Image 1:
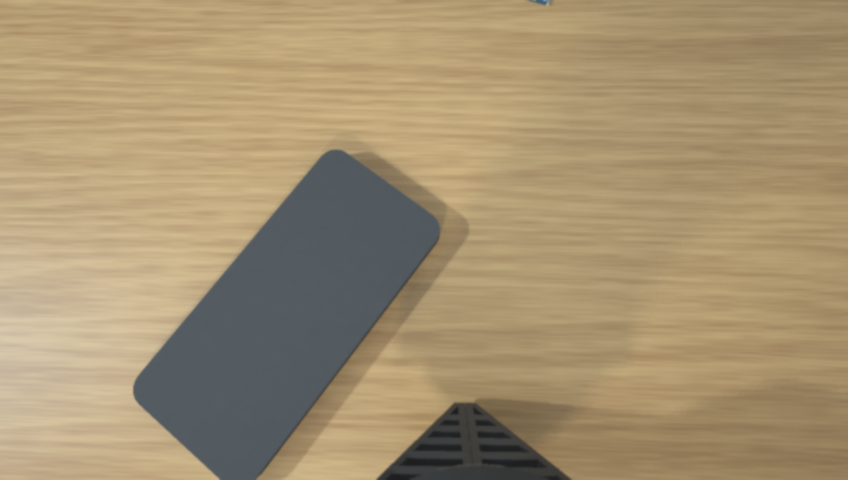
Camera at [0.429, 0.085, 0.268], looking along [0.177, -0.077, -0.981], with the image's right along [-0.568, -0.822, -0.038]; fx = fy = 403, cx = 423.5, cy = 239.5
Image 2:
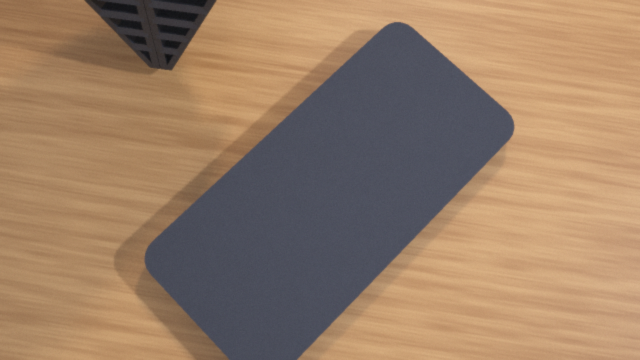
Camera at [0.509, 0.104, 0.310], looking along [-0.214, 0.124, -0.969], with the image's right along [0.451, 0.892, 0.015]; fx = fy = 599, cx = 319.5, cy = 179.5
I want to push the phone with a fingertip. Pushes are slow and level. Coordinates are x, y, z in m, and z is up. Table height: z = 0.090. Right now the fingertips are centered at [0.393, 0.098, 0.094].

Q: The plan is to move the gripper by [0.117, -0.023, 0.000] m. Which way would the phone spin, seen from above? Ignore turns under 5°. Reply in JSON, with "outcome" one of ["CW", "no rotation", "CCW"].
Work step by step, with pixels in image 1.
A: The push goes from [464, 409] to [357, 155].
In image 1, it goes mostly up.
The center of mass is at [293, 306].
The push's line passes right of the center of mass.
Pushing up, right of the center of mass, turns it counterclockwise.
Answer: {"outcome": "CCW"}

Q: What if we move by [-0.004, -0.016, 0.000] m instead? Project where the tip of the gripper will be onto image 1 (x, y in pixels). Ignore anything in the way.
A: [503, 394]
